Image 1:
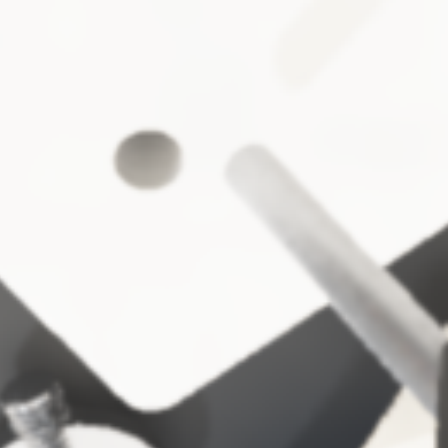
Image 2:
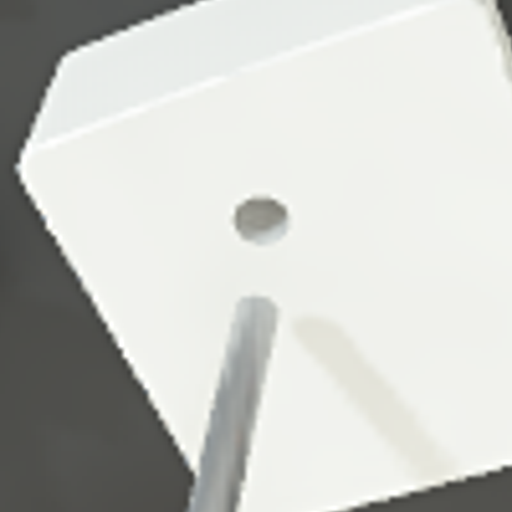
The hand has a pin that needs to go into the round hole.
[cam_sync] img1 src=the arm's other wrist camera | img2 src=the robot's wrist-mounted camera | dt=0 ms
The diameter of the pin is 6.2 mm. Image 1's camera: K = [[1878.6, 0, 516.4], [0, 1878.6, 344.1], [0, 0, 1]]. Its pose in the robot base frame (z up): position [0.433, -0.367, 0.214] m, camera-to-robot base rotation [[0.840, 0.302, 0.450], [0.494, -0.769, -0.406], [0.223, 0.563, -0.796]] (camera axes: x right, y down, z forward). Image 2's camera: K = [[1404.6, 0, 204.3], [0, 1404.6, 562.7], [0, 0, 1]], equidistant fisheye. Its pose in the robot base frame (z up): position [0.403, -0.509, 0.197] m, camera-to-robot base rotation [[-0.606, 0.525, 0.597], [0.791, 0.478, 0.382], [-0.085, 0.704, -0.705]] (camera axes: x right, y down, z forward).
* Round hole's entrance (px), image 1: (148, 160)
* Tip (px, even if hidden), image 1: (247, 166)
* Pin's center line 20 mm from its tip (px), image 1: (337, 264)
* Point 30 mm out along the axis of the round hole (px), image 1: (170, 313)
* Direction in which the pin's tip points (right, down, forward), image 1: [-0.54, -0.55, 0.64]
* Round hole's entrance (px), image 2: (261, 220)
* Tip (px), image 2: (258, 306)
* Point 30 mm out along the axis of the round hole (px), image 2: (248, 350)
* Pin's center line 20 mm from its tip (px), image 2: (230, 429)
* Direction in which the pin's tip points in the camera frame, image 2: [0.20, -0.88, 0.43]
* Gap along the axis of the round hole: 5.9 mm
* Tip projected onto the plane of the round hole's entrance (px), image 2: (260, 283)
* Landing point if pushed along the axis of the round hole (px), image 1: (241, 139)
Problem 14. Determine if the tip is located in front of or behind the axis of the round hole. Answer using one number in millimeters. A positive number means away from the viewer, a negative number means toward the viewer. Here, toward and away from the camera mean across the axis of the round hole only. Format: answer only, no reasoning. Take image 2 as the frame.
10.2
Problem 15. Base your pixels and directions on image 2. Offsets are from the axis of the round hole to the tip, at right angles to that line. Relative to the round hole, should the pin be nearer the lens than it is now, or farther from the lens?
Nearer
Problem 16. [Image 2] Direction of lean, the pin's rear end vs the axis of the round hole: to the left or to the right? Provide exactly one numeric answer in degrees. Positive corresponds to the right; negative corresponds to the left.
-6
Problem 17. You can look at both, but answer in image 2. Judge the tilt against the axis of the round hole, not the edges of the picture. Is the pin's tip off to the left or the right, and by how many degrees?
The right, 6°
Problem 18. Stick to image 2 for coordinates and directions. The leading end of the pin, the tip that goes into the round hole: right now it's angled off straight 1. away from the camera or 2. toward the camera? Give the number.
2
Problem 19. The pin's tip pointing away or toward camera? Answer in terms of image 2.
toward
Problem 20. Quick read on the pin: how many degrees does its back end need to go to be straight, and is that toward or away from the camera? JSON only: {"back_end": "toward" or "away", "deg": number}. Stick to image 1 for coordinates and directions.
{"back_end": "toward", "deg": 6}
